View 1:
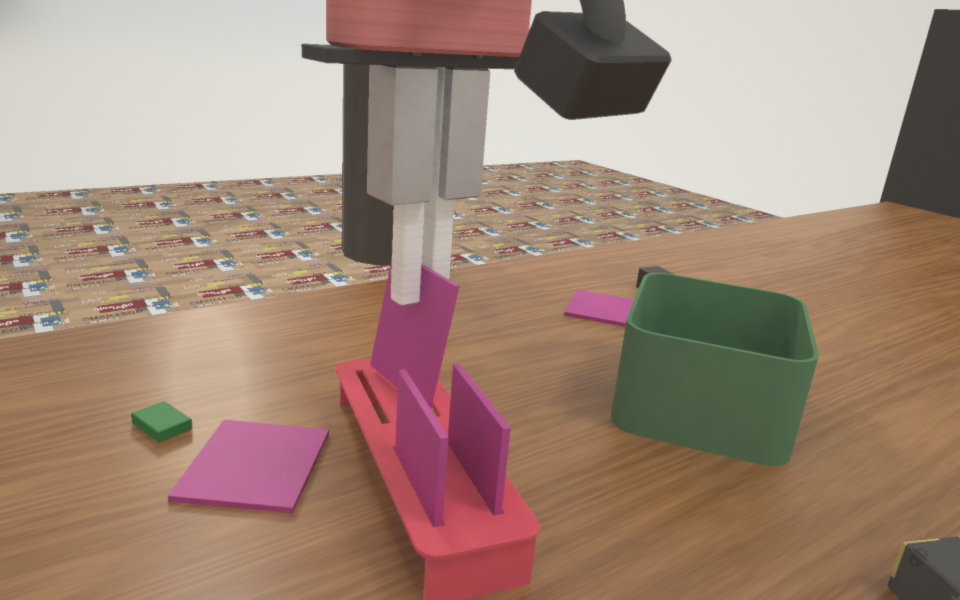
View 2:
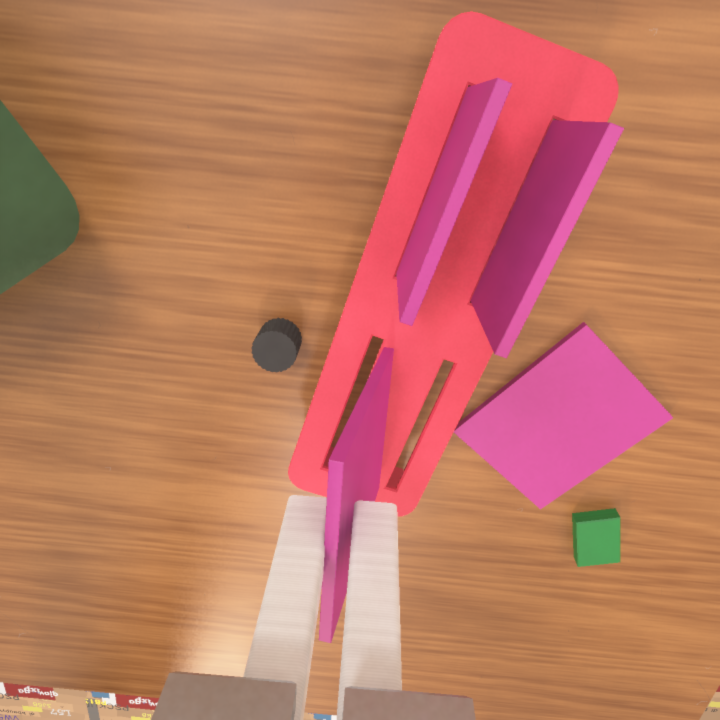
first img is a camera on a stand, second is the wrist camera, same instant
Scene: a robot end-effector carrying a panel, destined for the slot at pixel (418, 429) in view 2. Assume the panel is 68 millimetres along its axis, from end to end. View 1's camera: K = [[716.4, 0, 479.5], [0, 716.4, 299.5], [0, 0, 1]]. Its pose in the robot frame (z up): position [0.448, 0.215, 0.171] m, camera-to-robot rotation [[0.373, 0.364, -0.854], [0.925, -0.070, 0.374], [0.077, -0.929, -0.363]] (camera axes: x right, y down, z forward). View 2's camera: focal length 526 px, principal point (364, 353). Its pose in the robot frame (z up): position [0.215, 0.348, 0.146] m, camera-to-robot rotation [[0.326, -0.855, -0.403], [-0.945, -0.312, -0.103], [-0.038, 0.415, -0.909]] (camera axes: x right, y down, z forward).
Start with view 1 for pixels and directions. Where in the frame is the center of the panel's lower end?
(398, 386)
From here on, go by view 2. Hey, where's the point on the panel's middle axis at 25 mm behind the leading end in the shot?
(366, 460)
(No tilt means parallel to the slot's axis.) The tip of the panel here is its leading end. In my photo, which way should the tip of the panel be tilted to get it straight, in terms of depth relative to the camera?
Toward the camera
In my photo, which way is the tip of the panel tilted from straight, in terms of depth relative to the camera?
Away from the camera
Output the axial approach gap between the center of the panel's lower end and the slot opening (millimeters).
3.0
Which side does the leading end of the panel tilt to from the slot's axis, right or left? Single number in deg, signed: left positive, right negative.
-10.1
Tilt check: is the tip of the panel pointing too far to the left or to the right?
right
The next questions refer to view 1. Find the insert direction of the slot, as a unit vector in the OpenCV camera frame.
[-0.08, 0.93, 0.36]
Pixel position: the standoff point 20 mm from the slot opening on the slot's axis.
(372, 360)
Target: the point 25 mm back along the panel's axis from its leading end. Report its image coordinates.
(408, 343)
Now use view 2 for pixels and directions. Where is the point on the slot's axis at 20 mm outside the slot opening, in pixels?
(421, 462)
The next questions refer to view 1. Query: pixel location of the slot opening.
(372, 394)
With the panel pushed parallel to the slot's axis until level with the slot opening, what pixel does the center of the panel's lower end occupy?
(398, 391)
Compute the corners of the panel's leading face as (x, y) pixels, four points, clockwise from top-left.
(369, 364), (375, 364), (430, 411), (425, 411)
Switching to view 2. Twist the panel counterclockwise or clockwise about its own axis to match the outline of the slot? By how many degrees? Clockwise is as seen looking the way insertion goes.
14.9° clockwise
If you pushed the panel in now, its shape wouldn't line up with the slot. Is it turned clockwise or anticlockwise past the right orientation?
It's turned anticlockwise past it.
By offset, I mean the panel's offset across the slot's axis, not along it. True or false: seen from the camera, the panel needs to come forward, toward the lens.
False
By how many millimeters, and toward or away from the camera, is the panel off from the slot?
6.0 mm toward the camera.
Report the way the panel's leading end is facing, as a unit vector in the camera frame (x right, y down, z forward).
[0.21, -0.38, 0.90]
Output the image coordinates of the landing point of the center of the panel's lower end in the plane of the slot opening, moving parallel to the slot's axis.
(381, 416)
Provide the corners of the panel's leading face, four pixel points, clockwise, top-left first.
(384, 346), (394, 348), (379, 487), (370, 485)
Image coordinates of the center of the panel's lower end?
(381, 421)
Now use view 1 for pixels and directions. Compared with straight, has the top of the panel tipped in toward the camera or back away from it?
It has tipped 4.6 degrees back away from the camera.
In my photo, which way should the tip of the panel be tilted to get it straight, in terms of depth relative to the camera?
Away from the camera
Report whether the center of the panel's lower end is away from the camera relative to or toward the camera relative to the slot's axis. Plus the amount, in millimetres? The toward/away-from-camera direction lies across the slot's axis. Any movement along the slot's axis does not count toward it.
3.5 mm away
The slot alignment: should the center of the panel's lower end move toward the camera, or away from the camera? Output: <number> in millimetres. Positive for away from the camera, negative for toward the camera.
-3.5
